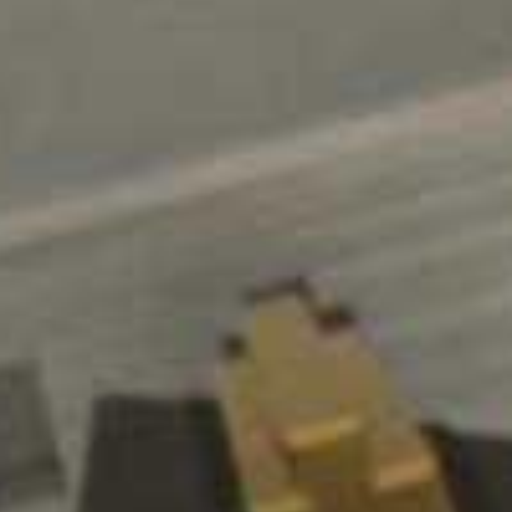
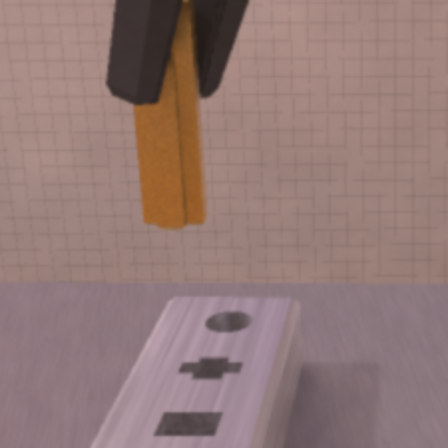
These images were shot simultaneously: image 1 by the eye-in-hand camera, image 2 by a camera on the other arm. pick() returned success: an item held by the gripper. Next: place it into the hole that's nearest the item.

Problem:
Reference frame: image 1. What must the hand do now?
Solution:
Move the item 2.5 mm right and 3.4 mm down in the image. Then slide it straight in.
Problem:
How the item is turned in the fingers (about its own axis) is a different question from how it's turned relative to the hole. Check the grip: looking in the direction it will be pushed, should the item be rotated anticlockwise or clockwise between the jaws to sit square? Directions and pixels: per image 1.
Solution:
It should be rotated clockwise between the jaws.
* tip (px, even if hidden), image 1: [292, 382]
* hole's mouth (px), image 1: [295, 357]
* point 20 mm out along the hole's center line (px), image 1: [321, 414]
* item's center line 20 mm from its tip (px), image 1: [322, 454]
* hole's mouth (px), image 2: [210, 368]
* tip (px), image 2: [176, 222]
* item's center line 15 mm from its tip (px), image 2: [169, 134]
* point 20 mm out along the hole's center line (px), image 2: [203, 261]
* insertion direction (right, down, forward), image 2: [0.00, 0.89, 0.45]
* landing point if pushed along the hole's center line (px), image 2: [187, 371]
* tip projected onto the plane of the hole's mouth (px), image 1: [261, 309]
